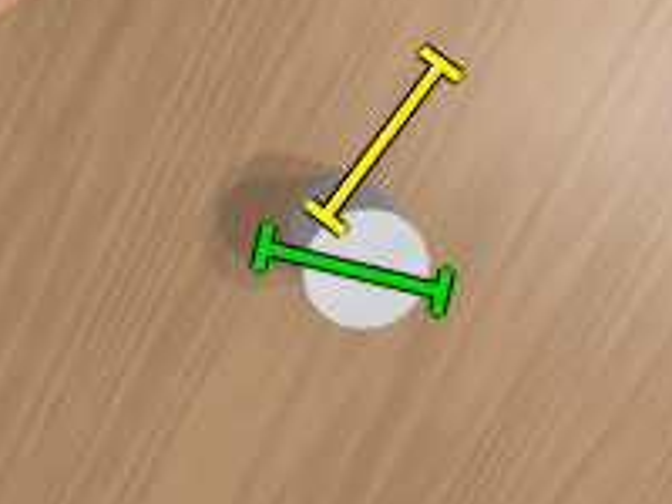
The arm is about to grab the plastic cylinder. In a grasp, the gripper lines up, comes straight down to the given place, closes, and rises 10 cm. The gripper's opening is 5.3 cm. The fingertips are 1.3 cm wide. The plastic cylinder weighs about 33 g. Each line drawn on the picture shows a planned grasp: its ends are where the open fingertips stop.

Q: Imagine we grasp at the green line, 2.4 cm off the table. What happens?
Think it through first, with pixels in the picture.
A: Open fingertips: (263, 247) and (441, 291)
Way in: clear.
The fingers overlap it by 1.7 cm from their tips.
Width at the pads: 3.3 cm
Once gripped, the pads press on it head-on.
Weight: about 33 g
Center of mass: (354, 248), 0.6 cm horizontally from the middle of where it's gripped
The pads can hold that.
Answer: It's held firmly, and lifts cleanly.
